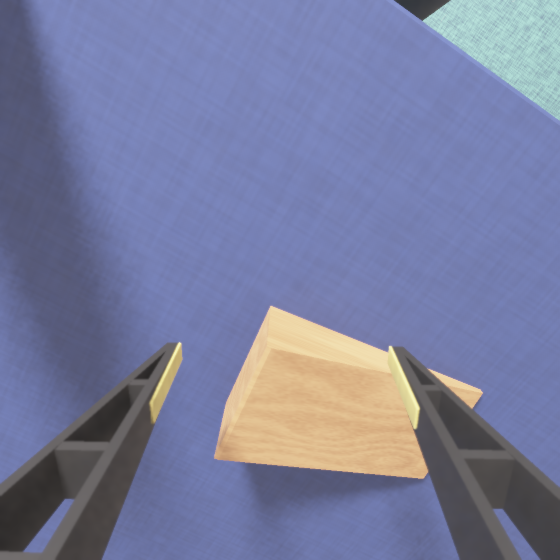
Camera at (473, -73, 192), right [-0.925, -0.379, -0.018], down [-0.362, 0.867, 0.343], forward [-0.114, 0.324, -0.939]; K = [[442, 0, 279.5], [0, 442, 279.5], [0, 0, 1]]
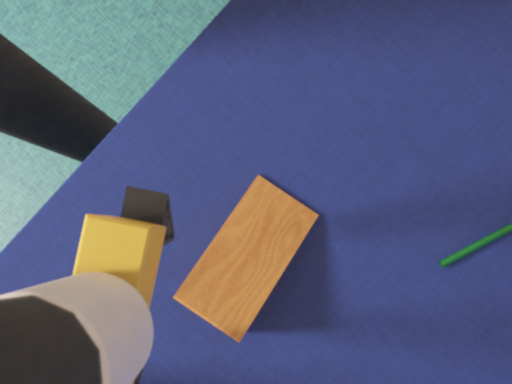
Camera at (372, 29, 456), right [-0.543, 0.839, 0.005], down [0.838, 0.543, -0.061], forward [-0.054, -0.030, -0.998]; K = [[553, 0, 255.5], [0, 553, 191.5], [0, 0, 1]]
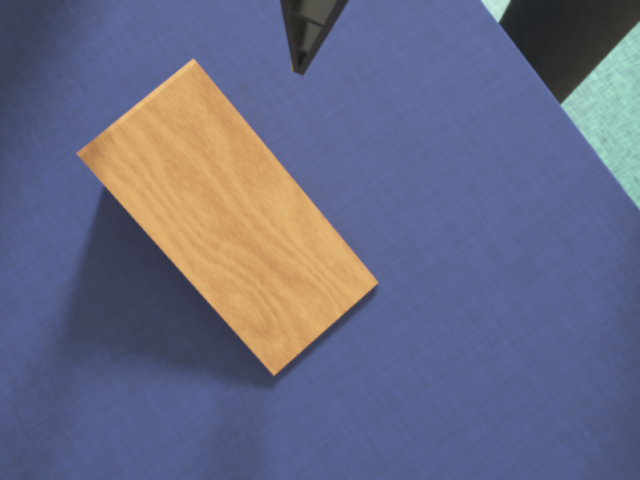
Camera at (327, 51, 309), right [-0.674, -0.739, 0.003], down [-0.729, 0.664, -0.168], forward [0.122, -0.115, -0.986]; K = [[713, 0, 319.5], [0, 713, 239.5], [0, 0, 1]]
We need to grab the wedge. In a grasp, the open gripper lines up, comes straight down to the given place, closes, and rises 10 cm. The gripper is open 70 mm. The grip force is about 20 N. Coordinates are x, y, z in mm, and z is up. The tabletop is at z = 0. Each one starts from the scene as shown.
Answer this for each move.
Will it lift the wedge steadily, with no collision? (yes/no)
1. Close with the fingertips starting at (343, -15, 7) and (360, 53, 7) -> no
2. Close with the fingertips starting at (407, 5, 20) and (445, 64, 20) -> no
